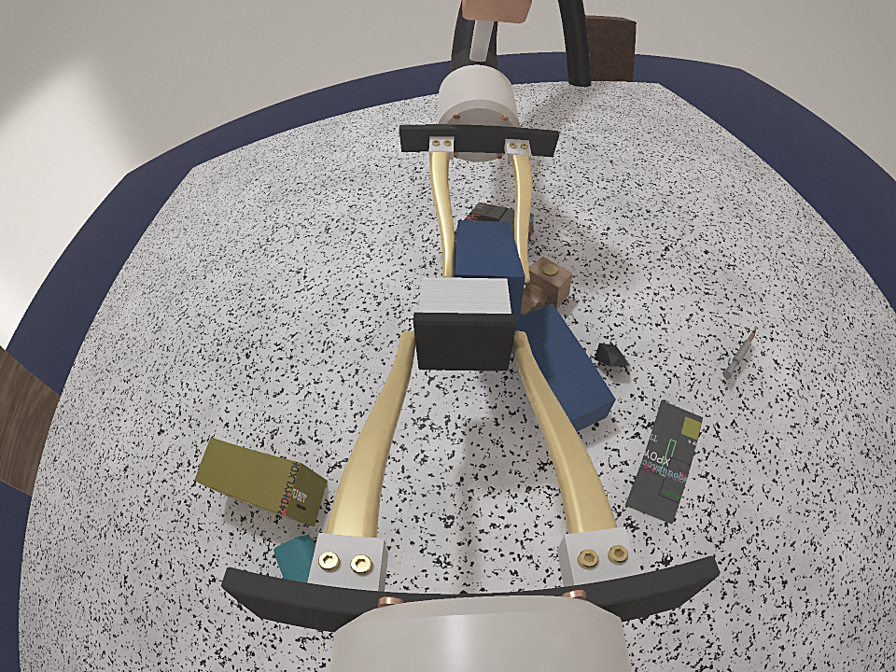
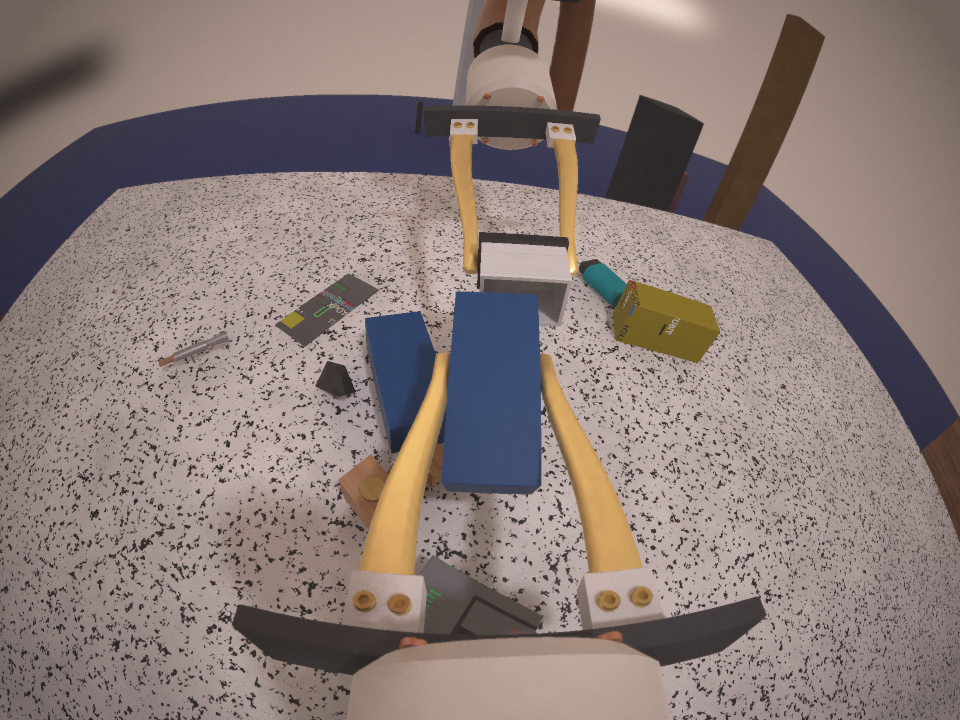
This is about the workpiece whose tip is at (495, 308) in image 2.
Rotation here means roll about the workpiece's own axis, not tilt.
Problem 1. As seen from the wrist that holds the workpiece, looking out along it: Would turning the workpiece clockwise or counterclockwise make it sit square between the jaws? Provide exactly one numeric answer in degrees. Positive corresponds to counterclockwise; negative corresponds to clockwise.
0
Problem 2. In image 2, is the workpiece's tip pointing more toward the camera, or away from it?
away
